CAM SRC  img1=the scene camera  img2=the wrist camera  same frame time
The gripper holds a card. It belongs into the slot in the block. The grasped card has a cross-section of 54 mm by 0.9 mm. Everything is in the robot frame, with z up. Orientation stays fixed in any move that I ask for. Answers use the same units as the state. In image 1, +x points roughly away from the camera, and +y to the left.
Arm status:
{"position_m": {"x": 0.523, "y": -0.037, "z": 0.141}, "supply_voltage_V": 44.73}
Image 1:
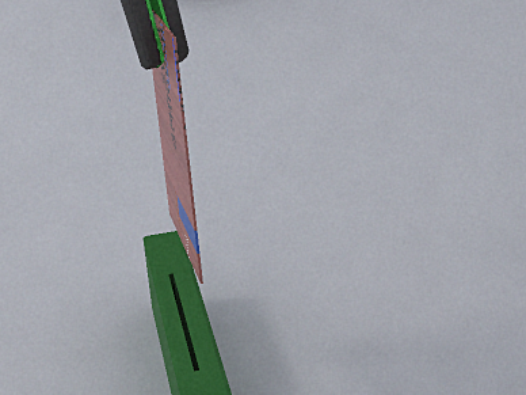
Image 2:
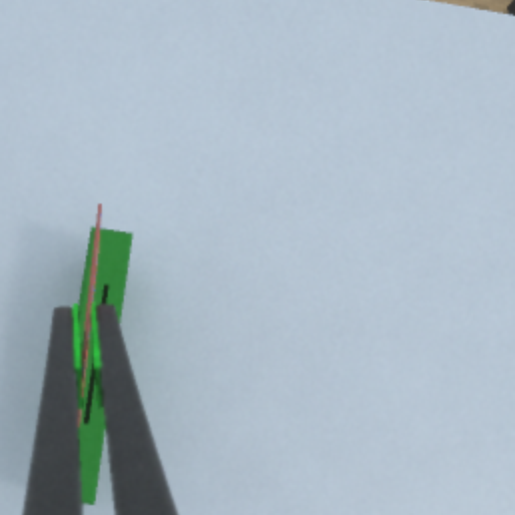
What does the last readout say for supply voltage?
44.73 V
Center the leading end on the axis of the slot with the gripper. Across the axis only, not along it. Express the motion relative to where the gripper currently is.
{"x": -0.001, "y": 0.004, "z": 0.000}
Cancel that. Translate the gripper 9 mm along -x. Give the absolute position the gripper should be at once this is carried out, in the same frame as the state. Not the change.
{"x": 0.514, "y": -0.037, "z": 0.141}
